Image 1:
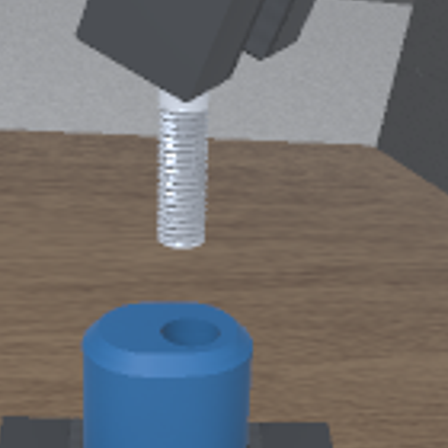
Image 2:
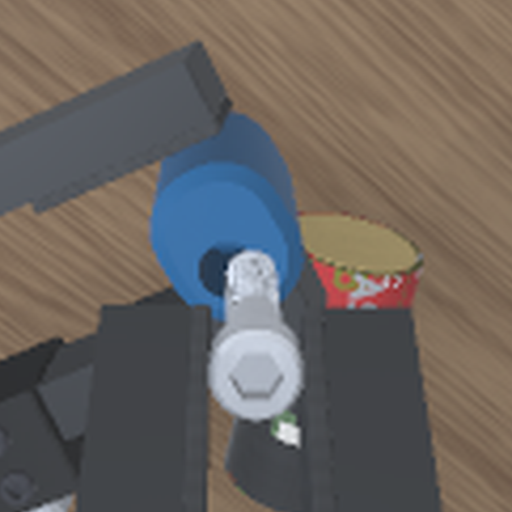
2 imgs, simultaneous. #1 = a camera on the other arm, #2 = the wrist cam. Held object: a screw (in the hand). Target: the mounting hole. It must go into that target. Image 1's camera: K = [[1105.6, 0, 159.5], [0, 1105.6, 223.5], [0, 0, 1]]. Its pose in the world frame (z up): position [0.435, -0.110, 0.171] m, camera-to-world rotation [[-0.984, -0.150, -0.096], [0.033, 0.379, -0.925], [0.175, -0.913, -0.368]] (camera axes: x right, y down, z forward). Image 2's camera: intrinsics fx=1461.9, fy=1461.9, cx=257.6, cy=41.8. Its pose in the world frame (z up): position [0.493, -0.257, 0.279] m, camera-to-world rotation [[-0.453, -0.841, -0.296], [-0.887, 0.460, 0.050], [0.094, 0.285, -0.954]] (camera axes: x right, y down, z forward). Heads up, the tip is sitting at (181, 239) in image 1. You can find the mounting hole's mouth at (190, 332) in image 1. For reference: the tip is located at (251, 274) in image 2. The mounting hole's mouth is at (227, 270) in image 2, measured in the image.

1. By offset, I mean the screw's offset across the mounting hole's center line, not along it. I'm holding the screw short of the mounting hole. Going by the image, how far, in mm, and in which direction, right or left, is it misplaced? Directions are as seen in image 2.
3.0 mm, right
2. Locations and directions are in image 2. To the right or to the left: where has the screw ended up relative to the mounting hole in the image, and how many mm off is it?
To the right, 3.0 mm
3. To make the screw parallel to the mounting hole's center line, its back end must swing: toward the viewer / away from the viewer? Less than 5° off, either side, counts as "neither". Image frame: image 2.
neither
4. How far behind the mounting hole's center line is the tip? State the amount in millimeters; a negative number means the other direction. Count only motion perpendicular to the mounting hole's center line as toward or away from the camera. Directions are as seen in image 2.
-2.8
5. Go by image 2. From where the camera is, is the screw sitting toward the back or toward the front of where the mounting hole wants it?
front
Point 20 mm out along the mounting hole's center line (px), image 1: (195, 179)
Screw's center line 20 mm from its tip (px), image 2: (254, 329)
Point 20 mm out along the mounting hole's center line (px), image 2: (227, 323)
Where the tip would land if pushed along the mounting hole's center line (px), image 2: (250, 248)
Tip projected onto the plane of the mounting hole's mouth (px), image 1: (179, 317)
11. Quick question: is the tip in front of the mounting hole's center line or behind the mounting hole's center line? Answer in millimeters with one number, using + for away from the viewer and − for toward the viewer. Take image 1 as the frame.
+3.9
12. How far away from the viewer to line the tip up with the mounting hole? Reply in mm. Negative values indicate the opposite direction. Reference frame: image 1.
-3.9
